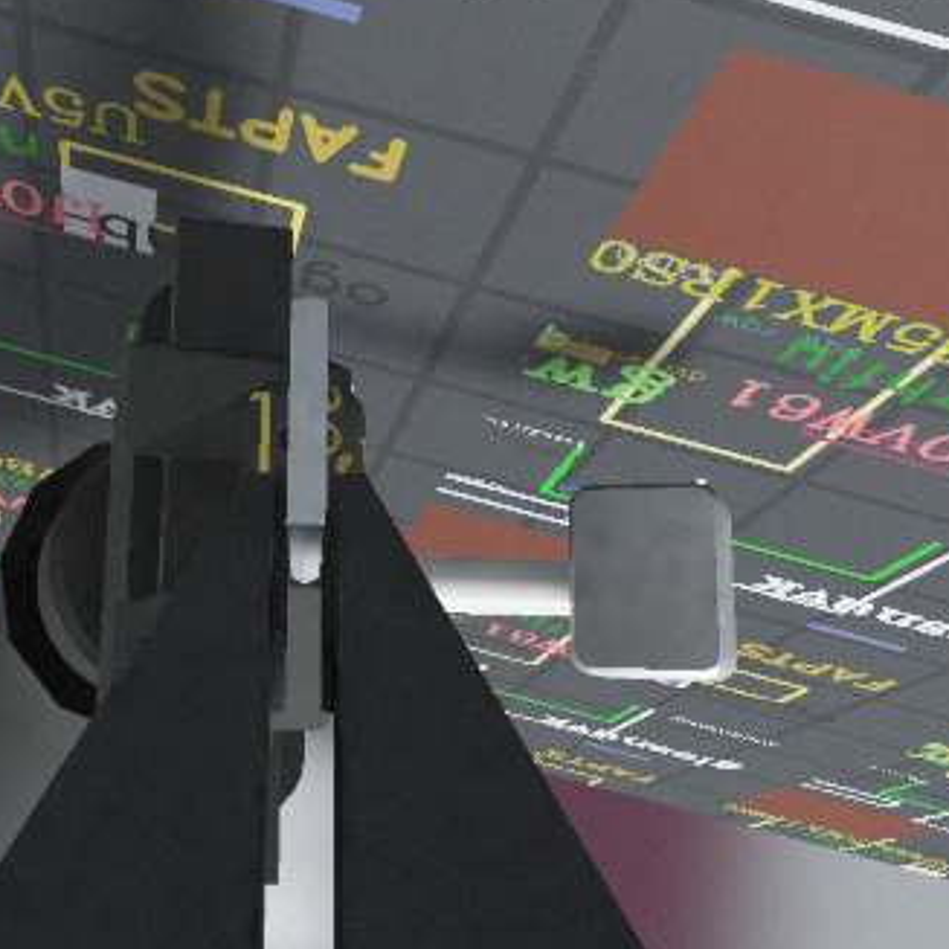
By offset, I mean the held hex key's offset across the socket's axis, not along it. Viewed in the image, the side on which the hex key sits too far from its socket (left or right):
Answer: Right
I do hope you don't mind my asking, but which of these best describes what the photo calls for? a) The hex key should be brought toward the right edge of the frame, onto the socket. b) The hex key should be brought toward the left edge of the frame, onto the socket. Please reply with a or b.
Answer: b
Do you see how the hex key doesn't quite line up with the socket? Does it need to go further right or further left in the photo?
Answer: It needs to go further left.
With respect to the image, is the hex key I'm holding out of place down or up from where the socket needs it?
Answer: down
